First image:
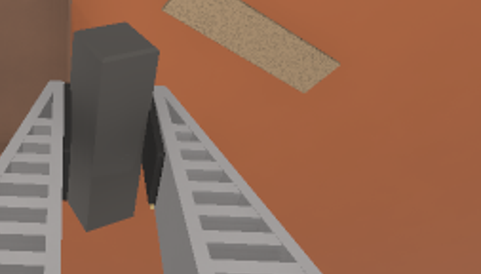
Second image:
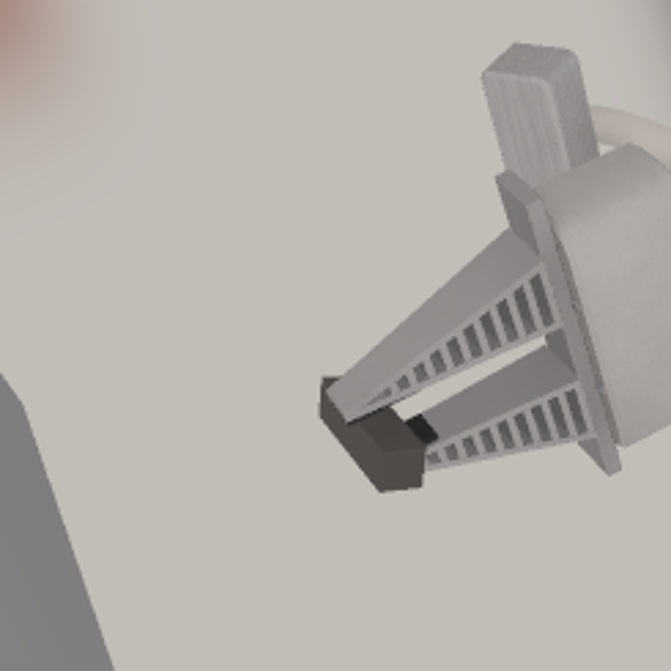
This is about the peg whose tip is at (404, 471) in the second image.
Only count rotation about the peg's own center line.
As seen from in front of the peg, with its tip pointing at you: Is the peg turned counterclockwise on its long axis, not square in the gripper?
No
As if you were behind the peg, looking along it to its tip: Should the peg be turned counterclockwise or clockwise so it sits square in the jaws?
Clockwise
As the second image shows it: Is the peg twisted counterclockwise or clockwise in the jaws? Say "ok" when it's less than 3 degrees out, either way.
Clockwise
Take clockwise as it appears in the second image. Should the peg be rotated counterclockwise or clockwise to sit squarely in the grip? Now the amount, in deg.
Counterclockwise, 25 degrees
